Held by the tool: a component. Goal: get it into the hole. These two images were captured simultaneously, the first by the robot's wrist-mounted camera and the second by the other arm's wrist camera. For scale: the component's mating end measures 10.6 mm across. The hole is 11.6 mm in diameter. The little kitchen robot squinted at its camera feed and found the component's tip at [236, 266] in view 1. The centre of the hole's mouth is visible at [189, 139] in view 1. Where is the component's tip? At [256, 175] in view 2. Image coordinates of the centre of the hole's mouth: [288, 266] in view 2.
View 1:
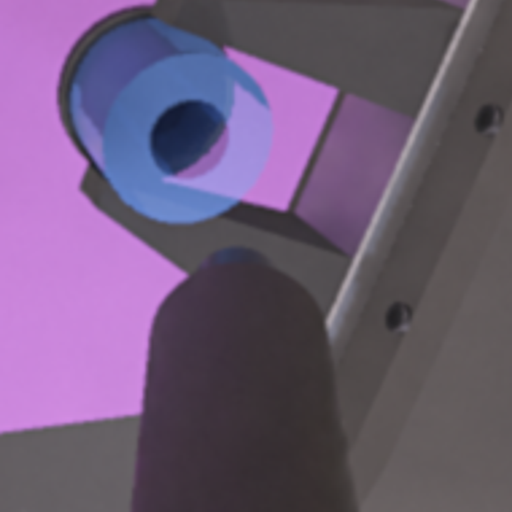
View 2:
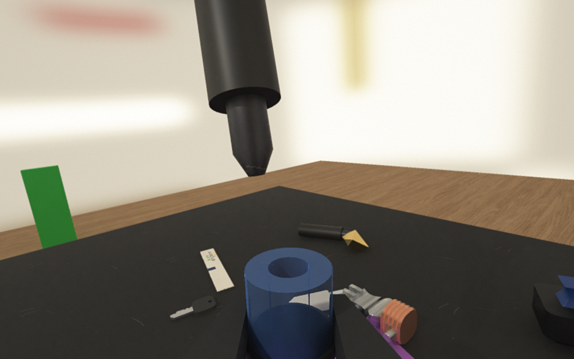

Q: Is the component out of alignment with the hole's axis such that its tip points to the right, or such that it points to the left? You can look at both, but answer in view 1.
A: Right
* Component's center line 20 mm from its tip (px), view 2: [245, 100]
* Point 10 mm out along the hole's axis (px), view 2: [287, 233]
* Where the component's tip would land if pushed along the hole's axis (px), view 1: [174, 189]
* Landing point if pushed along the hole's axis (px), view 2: [261, 269]
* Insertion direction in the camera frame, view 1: [-0.31, -0.29, 0.91]

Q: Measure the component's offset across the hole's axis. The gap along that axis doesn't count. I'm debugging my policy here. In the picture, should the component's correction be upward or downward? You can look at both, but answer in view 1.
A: Upward

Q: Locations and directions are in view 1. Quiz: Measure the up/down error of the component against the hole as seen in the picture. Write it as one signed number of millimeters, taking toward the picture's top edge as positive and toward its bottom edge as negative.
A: -7 mm
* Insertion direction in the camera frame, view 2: [0.03, 0.98, 0.20]
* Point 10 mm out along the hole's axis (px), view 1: [211, 163]
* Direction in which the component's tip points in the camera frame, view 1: [0.00, -0.30, 0.95]
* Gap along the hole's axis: 27 mm

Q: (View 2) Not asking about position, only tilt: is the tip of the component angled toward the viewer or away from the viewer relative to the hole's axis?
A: Toward

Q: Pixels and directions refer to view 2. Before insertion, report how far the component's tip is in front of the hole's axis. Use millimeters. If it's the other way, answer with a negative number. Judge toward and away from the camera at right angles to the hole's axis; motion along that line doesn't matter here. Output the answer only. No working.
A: 0
